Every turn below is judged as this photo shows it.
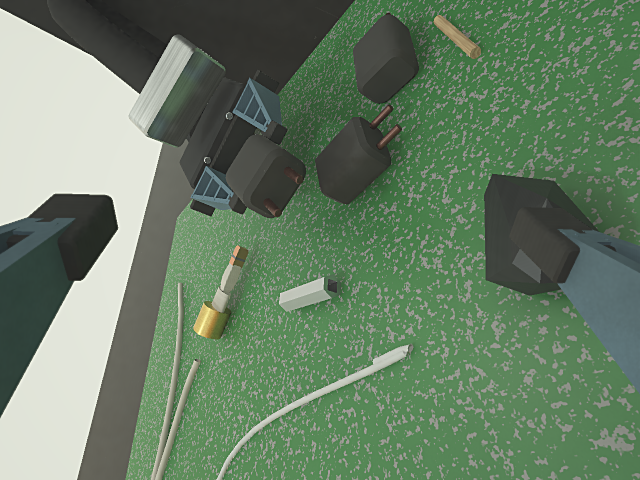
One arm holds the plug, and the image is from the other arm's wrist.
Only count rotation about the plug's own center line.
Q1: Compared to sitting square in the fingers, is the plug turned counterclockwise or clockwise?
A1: Clockwise

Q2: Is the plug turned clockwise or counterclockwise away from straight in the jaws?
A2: Clockwise
